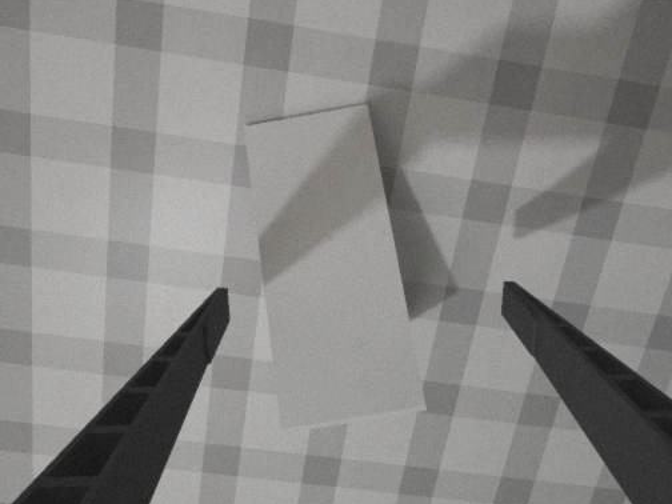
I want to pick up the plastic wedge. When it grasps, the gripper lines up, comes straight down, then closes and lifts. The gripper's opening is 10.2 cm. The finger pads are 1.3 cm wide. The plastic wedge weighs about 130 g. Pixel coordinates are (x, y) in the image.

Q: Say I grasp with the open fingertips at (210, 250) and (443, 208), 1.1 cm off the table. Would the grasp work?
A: Yes
